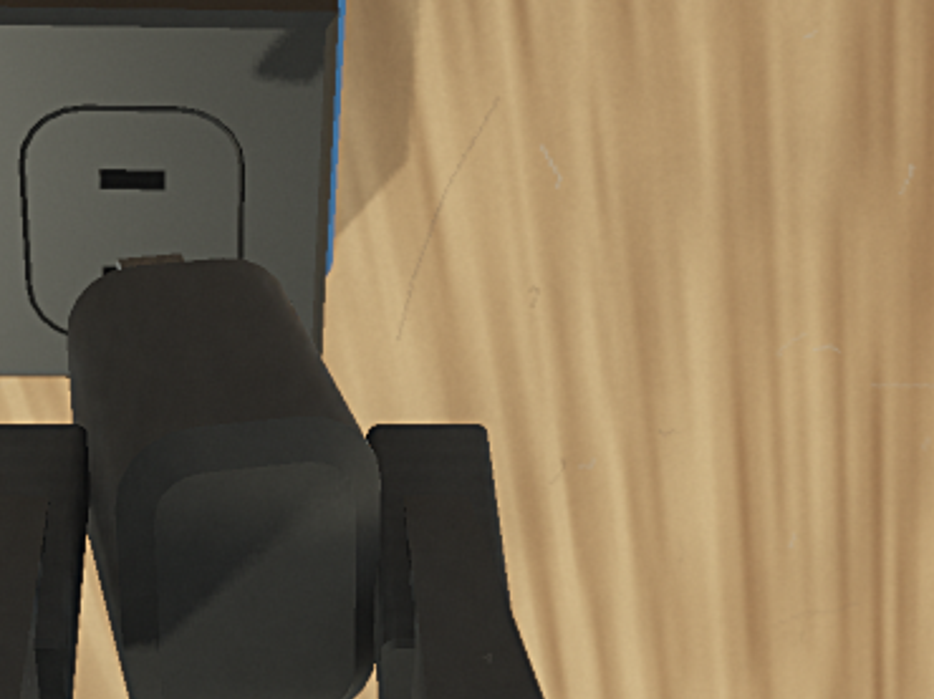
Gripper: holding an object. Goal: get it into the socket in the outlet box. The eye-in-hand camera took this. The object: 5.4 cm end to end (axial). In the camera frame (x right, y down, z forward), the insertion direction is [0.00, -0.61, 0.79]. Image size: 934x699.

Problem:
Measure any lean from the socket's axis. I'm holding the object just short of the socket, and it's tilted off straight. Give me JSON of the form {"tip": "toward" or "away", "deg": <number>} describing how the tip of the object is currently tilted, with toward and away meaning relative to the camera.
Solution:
{"tip": "away", "deg": 12}

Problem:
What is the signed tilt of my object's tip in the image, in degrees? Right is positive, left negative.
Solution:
-10°

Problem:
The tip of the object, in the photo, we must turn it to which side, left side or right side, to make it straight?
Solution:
right

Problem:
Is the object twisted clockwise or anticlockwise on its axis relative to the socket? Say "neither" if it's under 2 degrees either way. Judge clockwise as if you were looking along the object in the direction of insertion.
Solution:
neither

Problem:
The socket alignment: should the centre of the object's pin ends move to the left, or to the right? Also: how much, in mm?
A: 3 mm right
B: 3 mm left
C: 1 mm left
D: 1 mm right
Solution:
B

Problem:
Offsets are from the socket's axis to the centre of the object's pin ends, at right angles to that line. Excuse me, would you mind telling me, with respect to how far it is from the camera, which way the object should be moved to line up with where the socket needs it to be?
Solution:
Farther from the camera

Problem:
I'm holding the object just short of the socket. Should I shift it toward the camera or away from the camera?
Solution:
I should shift it away from the camera.

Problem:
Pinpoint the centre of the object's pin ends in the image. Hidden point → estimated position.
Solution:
(151, 321)

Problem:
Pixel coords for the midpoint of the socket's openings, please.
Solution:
(133, 228)

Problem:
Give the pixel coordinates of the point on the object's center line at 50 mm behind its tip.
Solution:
(248, 574)

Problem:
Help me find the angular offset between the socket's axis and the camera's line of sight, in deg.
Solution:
32 degrees

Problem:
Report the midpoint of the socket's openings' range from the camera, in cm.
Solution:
22.8 cm

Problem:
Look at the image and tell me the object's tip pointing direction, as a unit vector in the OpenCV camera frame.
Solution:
[-0.19, -0.44, 0.88]

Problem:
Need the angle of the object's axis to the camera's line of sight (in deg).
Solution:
25 degrees

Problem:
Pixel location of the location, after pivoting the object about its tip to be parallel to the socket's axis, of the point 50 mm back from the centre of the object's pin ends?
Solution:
(129, 676)

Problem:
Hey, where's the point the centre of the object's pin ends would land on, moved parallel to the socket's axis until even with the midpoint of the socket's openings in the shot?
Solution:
(161, 170)
